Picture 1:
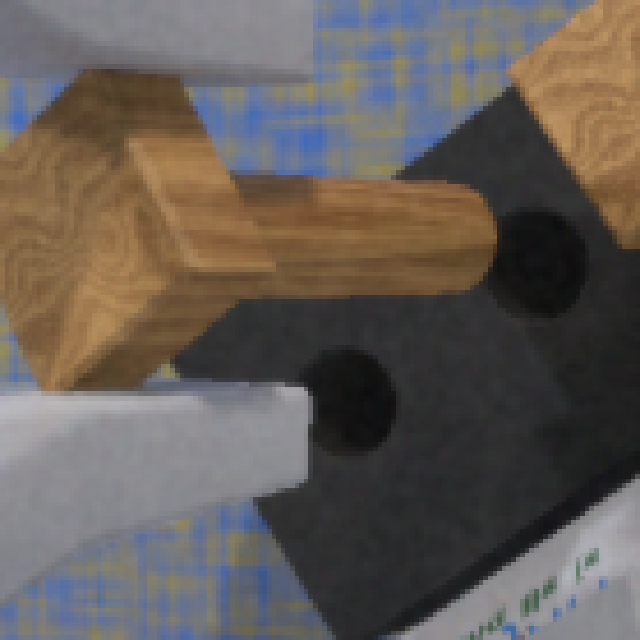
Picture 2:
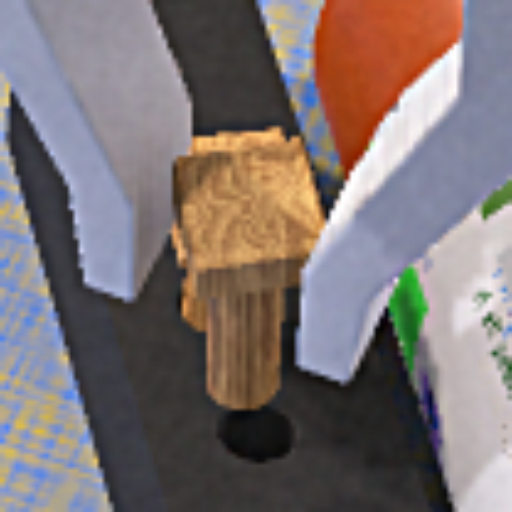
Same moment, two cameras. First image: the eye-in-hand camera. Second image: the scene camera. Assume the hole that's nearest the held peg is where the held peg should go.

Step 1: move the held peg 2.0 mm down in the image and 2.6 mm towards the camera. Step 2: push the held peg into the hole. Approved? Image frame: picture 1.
No. Swing the held peg's tail end 12° towards the camera, pivoting on its tip. Then make that move, and guide it straight in.
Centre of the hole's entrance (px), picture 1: (533, 266)
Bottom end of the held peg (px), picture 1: (450, 238)
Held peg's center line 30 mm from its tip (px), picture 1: (169, 234)
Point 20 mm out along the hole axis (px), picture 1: (431, 264)
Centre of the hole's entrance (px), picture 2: (257, 431)
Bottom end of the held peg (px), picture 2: (242, 379)
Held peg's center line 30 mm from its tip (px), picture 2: (248, 242)
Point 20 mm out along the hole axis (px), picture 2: (274, 316)
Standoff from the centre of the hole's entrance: 10.7 mm
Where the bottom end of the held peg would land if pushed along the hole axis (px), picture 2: (233, 440)
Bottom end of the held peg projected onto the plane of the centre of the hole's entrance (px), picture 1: (504, 240)
